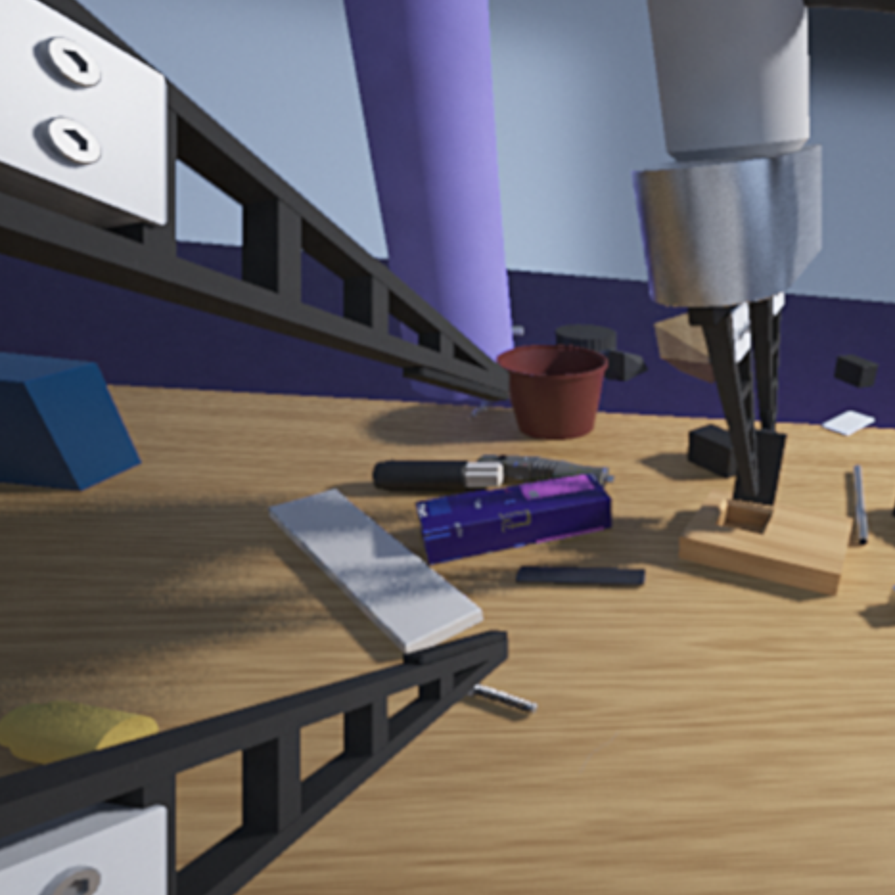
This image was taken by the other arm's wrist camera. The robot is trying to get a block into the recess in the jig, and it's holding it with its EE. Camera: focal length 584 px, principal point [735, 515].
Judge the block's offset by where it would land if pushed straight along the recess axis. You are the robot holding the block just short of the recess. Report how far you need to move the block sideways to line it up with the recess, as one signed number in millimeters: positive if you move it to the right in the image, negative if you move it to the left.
-4.1 mm
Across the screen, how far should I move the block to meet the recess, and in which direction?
4.1 mm to the left
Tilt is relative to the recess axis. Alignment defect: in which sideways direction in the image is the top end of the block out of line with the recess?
Right
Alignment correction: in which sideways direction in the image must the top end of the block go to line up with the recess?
Left
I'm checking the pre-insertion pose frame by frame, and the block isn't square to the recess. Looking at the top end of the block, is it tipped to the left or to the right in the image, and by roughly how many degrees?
To the right, about 3°
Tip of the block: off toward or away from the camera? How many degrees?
Toward, 19°
